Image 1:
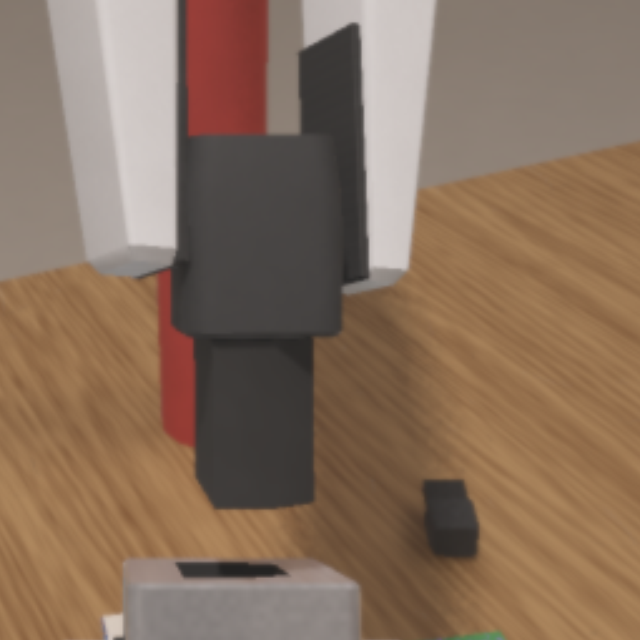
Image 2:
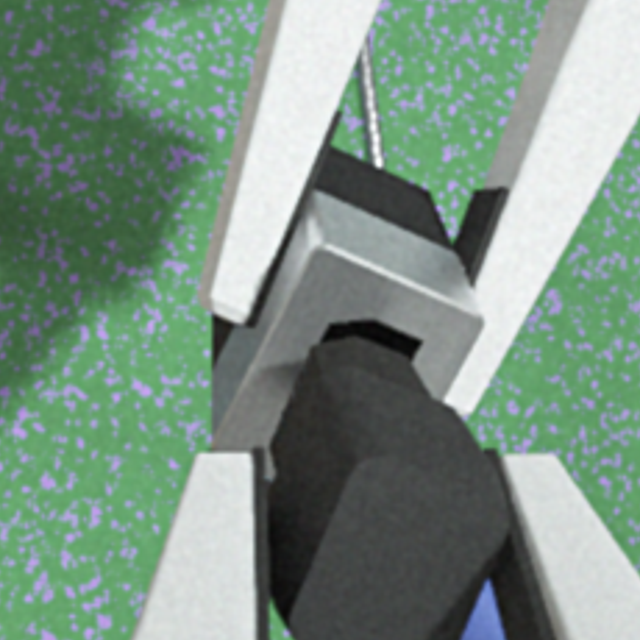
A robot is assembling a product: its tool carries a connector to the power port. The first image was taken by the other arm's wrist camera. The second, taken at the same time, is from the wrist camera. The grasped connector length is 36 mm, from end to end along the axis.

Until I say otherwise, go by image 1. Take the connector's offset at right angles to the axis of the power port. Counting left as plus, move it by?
2.5 mm
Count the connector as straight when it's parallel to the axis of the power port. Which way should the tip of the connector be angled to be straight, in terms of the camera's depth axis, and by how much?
Toward the camera, 8°
